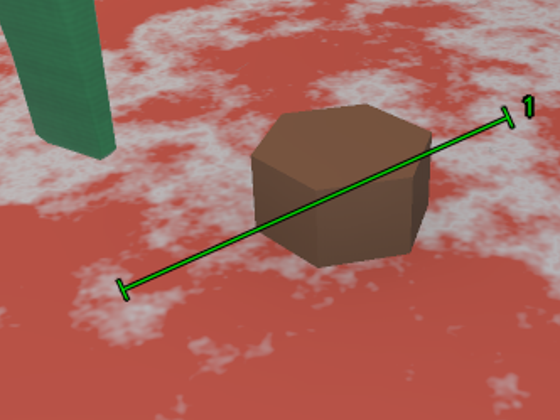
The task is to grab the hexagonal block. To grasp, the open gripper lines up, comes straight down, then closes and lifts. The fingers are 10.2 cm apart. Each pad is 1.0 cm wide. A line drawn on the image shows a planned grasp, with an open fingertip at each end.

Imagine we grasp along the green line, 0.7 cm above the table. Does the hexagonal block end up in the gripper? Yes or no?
Yes
